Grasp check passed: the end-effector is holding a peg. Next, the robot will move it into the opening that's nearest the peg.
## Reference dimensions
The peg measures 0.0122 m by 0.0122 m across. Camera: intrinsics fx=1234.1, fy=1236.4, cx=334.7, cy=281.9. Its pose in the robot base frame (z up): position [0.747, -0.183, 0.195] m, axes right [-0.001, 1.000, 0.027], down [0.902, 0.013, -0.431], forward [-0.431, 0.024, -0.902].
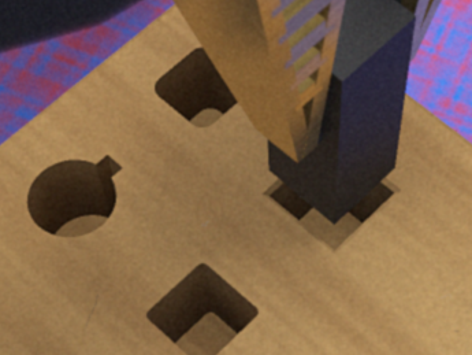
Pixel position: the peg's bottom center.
(332, 169)
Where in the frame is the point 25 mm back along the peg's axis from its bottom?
(337, 60)
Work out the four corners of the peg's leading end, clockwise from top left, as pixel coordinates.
(268, 170), (329, 115), (395, 168), (334, 225)
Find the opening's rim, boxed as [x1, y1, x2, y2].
[268, 138, 395, 248]
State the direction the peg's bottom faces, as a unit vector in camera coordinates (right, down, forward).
[-0.03, 0.43, 0.90]
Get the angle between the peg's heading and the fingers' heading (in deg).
3°
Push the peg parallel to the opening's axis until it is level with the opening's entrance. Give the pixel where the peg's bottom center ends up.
(331, 191)
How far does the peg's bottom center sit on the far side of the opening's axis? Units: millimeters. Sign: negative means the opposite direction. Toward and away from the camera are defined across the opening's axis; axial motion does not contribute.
+0.1
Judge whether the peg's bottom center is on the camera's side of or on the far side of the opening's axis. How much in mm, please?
Far side, 0.1 mm
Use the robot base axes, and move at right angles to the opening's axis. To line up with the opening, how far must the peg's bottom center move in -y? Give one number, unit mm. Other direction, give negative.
-0.2
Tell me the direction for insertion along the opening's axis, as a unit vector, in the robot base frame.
[0.00, 0.00, -1.00]
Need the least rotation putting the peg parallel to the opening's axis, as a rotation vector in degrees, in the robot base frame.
[0, 0, 0]
